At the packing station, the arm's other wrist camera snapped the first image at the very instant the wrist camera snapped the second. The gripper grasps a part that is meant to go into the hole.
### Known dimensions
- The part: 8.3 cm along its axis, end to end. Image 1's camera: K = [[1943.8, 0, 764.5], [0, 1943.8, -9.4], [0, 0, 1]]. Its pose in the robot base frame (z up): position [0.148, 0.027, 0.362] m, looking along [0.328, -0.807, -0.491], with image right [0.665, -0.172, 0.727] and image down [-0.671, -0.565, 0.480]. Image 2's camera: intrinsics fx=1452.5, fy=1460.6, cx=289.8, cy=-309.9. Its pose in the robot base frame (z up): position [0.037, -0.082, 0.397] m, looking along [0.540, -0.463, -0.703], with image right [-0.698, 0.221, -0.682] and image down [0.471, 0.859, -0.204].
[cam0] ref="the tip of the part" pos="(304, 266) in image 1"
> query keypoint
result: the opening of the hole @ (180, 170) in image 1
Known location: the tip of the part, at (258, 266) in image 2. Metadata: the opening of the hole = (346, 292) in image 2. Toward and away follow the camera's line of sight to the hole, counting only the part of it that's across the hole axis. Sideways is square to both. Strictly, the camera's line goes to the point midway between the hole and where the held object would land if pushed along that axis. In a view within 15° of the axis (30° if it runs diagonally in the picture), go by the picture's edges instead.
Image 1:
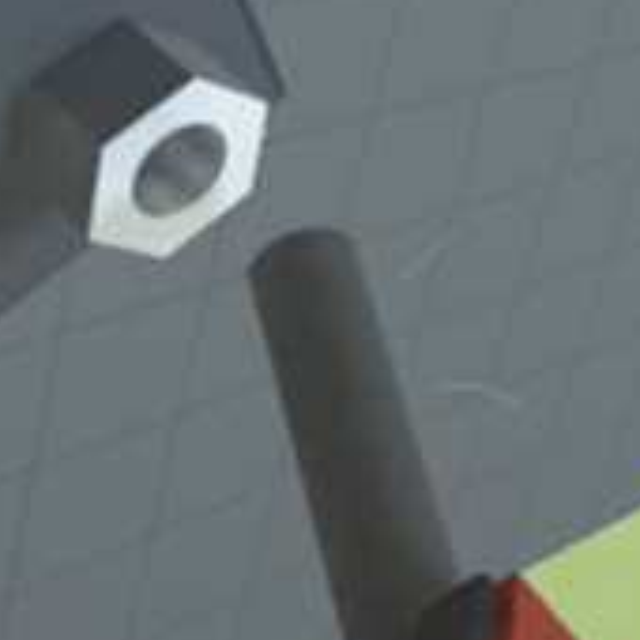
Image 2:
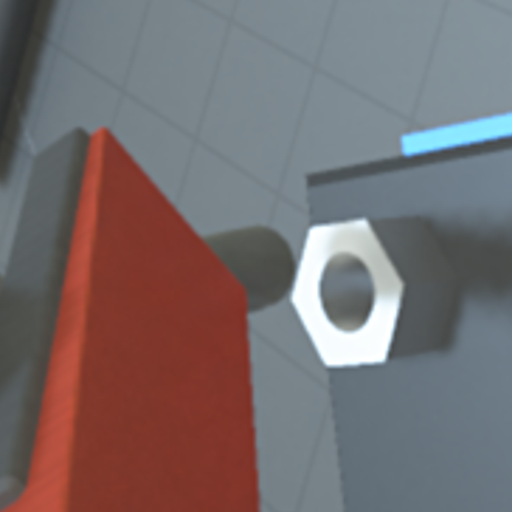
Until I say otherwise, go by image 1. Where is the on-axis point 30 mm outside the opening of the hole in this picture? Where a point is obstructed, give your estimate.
(418, 385)
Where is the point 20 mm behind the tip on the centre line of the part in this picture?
(363, 468)
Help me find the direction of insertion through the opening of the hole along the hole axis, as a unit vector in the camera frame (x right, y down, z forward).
[-0.73, -0.48, 0.49]
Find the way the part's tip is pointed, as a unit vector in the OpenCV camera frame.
[-0.37, -0.64, 0.68]
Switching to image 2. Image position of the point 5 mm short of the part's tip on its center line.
(243, 270)
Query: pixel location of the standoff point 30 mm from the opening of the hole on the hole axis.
(156, 317)
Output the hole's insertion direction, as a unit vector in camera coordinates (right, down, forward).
[0.68, 0.20, 0.70]
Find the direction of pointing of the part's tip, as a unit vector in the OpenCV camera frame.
[0.31, 0.27, 0.91]
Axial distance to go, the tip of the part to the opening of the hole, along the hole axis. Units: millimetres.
12 mm
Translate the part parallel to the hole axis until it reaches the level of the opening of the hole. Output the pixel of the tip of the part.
(330, 258)
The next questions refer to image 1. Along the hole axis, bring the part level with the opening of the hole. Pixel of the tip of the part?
(212, 184)
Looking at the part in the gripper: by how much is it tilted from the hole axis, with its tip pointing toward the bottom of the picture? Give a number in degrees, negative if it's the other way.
-22.9
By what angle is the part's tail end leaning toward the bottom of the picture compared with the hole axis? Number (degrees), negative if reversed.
+22.9
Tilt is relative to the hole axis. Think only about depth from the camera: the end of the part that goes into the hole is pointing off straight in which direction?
Away from the camera
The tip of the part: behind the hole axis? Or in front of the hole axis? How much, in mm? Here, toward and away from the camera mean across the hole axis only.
4 mm behind
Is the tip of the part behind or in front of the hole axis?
behind
